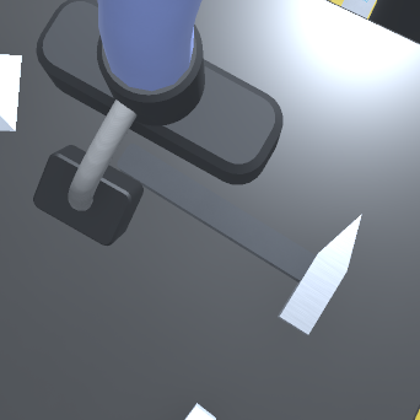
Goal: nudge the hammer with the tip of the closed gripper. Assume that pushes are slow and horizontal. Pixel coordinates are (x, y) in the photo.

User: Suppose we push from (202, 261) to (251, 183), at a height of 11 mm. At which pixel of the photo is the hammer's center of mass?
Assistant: (308, 274)

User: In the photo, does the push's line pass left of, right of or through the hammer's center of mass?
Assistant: Left of it

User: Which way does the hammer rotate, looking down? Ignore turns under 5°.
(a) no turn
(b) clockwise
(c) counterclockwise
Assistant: b
